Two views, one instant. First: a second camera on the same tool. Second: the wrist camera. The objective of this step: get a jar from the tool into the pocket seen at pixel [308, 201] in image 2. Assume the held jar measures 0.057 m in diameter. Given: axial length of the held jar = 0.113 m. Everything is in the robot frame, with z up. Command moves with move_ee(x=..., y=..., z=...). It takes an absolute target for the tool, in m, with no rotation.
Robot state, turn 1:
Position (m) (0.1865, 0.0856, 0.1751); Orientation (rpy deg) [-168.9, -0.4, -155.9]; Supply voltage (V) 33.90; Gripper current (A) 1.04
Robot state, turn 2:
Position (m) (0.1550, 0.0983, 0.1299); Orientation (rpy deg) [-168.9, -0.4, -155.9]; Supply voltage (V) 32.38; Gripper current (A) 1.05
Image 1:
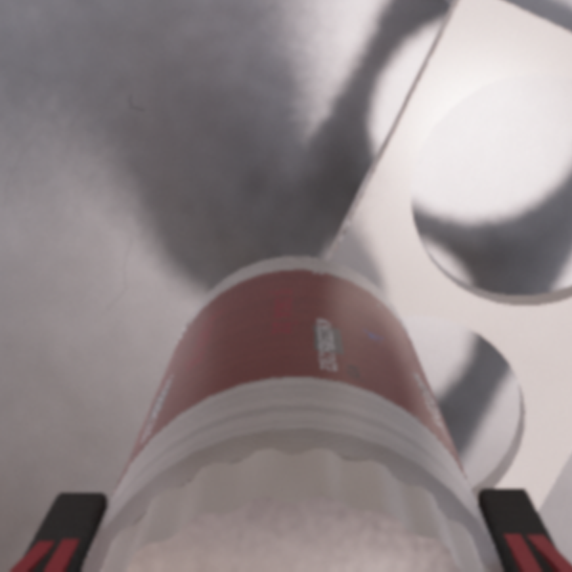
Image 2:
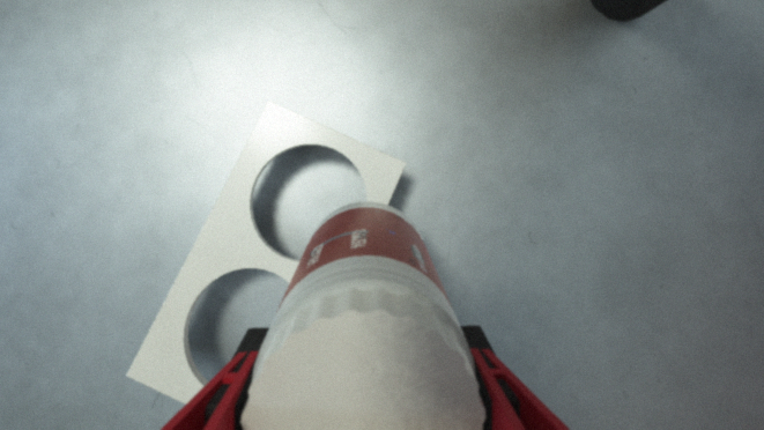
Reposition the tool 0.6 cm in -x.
move_ee(x=0.1490, y=0.0983, z=0.1299)
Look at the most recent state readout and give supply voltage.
32.38 V
